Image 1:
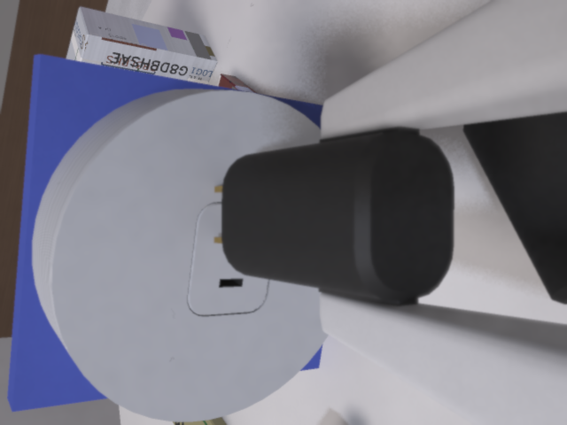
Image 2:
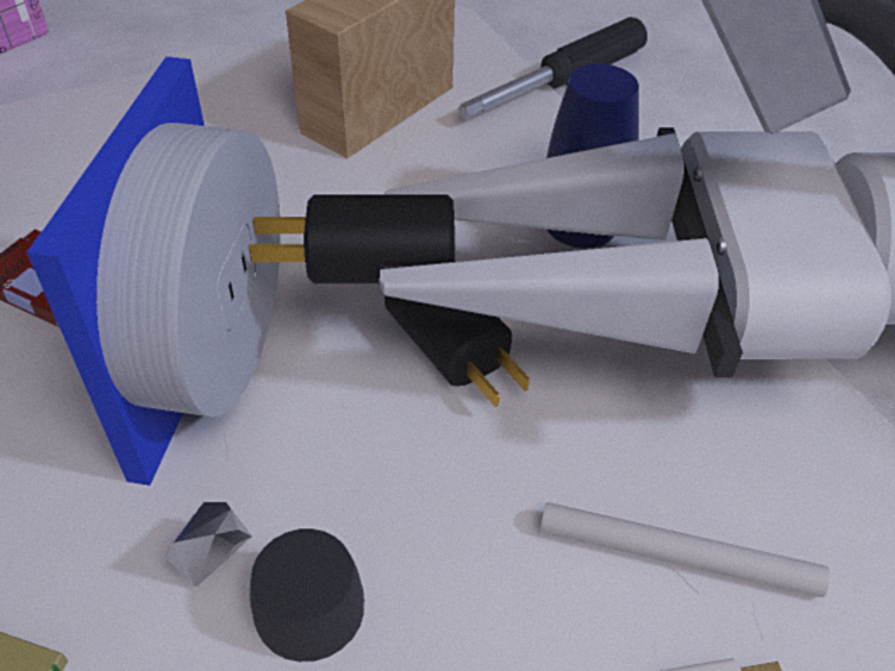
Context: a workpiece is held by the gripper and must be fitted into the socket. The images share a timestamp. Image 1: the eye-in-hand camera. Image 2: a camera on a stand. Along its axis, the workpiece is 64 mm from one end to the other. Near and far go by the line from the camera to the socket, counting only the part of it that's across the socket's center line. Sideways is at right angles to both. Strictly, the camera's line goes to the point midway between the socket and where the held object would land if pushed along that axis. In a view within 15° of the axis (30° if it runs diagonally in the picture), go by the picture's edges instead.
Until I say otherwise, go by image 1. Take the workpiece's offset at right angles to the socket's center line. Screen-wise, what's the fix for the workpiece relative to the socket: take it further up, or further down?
Take it further down on the screen.

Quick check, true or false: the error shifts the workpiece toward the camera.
True

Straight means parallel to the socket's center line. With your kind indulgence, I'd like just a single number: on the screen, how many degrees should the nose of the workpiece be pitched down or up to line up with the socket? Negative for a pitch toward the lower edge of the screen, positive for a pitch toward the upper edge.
+10°

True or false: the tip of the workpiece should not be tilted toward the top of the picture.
False
